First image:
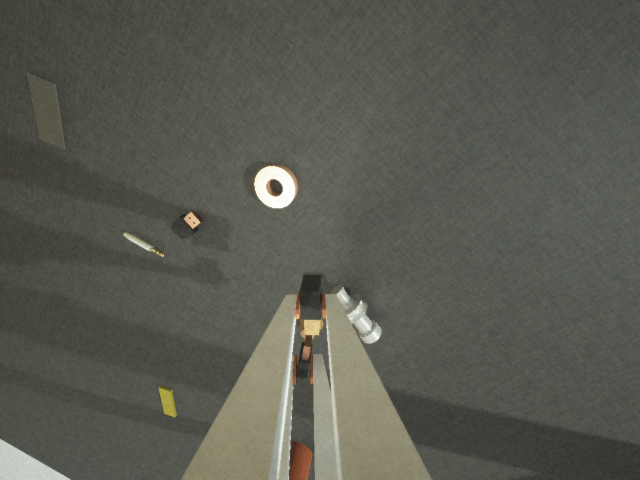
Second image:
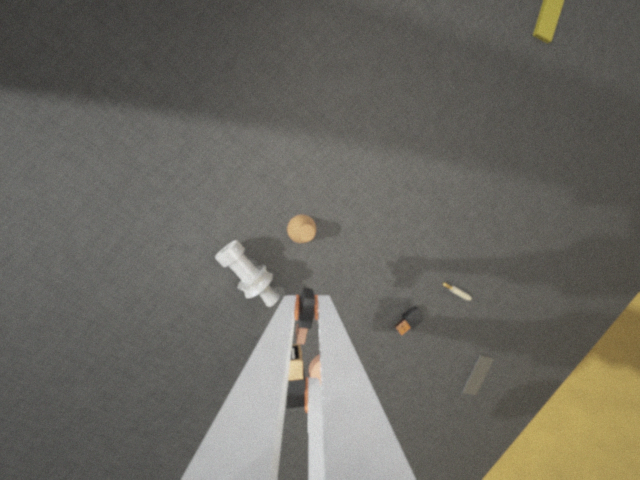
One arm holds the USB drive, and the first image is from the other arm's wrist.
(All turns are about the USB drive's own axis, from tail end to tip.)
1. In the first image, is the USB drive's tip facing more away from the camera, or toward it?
toward
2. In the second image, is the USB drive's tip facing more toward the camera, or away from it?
away
